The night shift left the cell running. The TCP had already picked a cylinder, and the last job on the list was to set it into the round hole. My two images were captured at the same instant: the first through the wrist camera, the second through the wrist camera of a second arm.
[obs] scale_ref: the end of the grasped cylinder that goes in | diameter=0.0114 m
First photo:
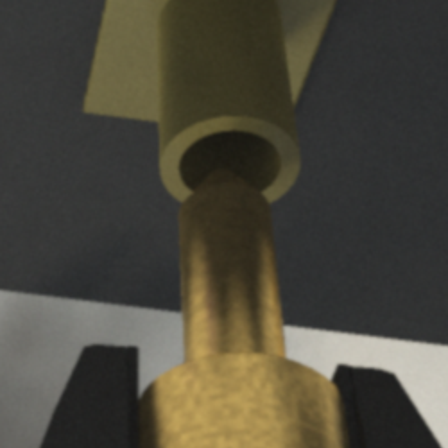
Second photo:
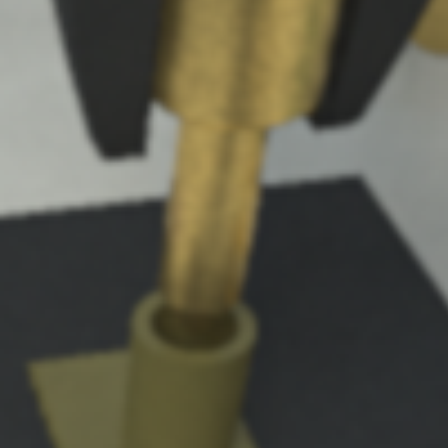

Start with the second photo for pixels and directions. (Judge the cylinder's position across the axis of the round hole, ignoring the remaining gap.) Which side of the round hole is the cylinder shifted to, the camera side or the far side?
The camera side, 1.7 mm.
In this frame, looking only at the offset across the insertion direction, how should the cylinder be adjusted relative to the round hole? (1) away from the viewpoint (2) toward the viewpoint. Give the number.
1
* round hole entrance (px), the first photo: (229, 166)
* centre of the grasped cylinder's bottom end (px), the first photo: (221, 175)
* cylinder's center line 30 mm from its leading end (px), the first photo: (235, 365)
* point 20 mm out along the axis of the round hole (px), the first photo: (238, 287)
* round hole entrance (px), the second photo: (194, 323)
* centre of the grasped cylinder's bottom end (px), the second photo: (193, 330)
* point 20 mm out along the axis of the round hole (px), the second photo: (213, 197)
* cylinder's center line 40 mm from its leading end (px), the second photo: (235, 50)
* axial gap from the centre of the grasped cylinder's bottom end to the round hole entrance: 0.2 mm
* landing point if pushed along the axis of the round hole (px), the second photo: (193, 330)
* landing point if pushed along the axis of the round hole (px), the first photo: (221, 174)
